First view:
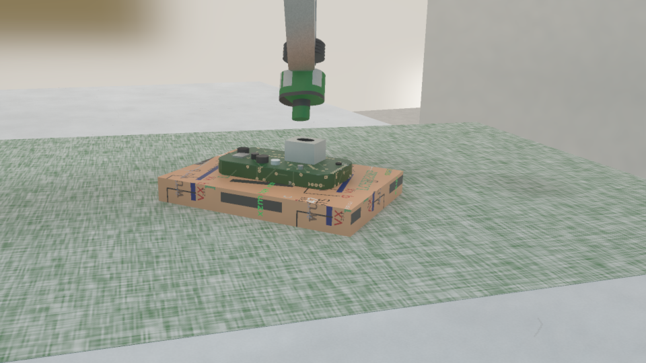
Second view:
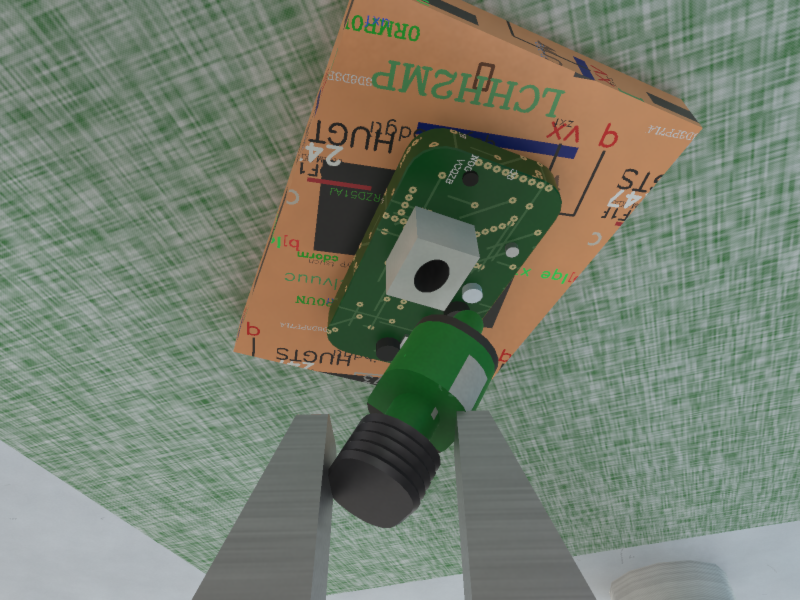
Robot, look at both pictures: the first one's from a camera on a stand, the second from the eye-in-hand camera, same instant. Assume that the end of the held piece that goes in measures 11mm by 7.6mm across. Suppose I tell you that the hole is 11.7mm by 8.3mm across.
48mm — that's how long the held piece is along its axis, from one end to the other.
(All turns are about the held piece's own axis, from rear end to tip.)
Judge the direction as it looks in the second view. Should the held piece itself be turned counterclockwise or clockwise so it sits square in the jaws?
Counterclockwise
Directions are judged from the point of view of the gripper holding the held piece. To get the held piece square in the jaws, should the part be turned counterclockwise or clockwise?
Counterclockwise
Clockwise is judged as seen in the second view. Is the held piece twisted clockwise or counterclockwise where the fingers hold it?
Clockwise
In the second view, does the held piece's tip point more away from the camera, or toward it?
Away
